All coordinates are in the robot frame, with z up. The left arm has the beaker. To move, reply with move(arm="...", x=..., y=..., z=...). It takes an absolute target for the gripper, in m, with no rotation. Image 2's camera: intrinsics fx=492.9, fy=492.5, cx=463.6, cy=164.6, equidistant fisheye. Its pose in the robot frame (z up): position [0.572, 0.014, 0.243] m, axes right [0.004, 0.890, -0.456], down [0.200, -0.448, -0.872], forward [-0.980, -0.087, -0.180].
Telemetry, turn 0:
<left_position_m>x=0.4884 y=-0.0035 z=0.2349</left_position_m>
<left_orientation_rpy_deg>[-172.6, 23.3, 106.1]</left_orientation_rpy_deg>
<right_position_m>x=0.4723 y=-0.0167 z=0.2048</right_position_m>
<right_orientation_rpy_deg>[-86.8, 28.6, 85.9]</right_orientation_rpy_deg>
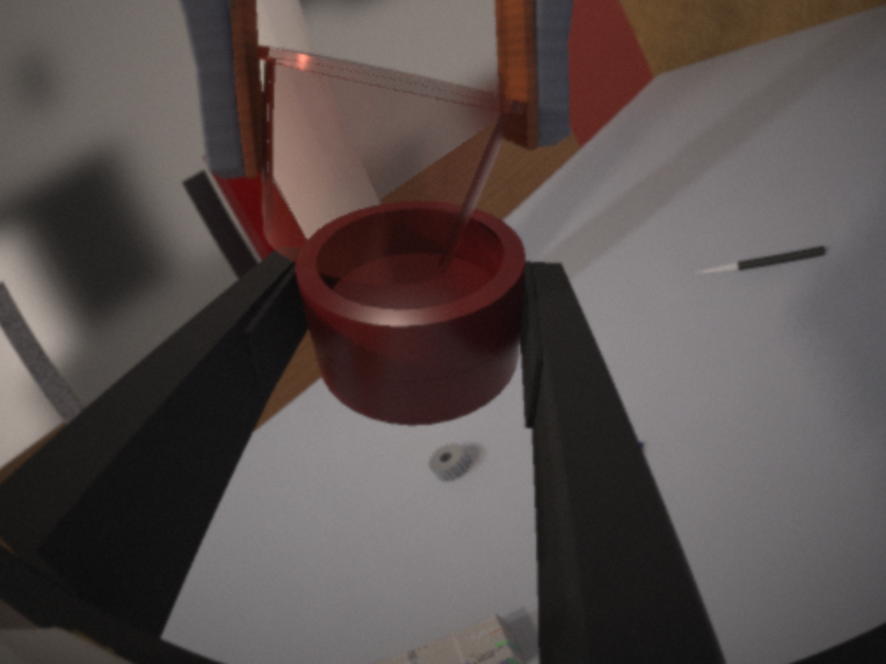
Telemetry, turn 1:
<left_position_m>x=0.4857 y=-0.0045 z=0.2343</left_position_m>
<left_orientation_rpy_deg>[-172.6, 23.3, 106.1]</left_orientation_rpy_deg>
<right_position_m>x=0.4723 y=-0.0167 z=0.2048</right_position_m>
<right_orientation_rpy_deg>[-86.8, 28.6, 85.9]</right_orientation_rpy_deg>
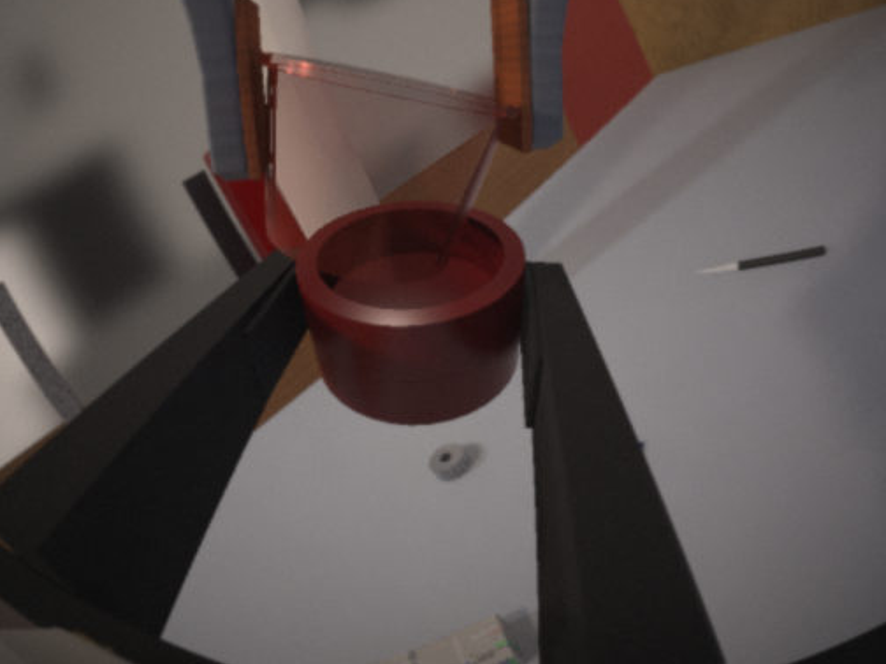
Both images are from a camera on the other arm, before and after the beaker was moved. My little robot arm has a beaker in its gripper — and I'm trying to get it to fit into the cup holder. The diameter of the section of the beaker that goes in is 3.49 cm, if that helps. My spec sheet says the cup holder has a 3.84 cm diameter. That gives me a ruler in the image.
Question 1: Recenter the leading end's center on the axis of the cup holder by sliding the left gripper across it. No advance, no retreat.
move(arm="left", x=0.4799, y=0.0040, z=0.2313)
